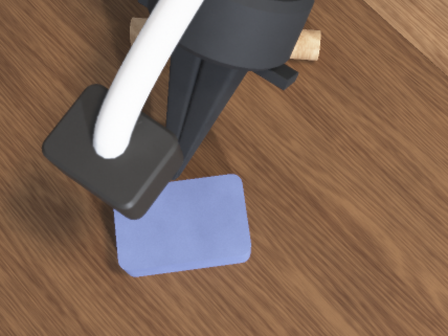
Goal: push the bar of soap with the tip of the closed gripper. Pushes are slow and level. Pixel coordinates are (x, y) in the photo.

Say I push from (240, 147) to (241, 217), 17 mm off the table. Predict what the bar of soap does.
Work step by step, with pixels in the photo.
In the photo, it goes mostly down.
The center of mass is at (183, 226).
The push's line passes right of the center of mass.
Pushing down, right of the center of mass, turns it clockwise.
Answer: It slides, and turns clockwise by about 20° (seen from above).
